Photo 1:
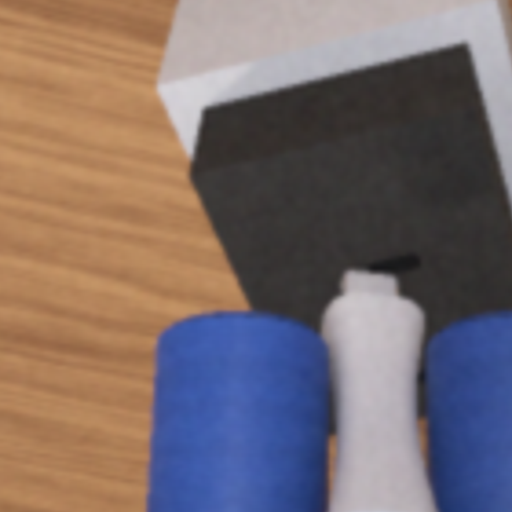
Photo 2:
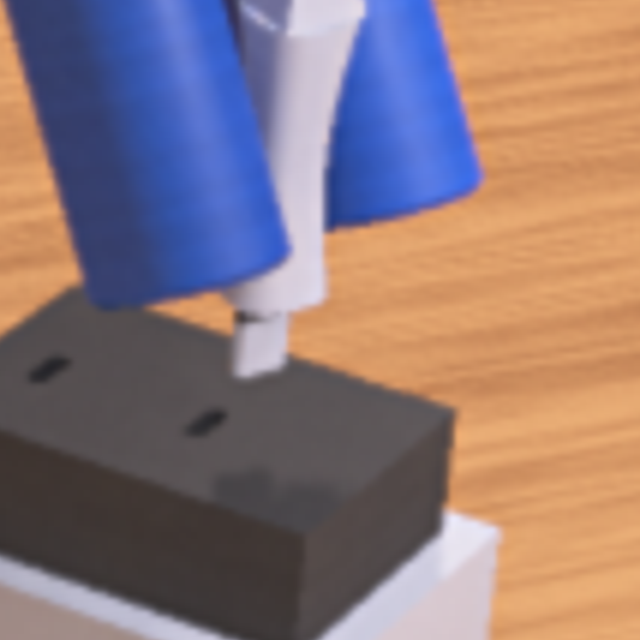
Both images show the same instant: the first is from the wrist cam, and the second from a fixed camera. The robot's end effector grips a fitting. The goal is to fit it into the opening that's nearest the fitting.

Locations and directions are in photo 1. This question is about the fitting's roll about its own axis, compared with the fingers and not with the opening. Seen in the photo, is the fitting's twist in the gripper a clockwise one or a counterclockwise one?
It's a clockwise twist.
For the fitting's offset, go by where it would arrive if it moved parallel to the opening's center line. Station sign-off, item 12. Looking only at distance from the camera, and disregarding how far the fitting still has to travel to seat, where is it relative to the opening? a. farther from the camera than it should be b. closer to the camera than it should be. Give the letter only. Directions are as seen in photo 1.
b
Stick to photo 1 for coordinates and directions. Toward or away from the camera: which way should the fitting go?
Away from the camera
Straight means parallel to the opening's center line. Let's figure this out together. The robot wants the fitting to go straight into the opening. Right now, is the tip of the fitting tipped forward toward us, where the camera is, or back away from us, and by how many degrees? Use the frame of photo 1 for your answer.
Back away from us, 4 degrees.
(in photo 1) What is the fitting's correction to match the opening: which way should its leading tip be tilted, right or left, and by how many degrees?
Right, 2 degrees
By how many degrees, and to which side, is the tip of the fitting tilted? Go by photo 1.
2° to the left
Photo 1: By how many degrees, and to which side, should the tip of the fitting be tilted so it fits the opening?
2° to the right
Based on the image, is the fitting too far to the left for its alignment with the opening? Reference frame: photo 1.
Yes
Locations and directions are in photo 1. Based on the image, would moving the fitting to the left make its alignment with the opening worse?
Yes
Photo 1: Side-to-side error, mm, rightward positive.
-2 mm
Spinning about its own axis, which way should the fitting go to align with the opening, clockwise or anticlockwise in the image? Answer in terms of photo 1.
It should go anticlockwise.
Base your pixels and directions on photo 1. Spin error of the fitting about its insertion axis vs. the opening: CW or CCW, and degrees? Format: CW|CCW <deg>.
CW 26
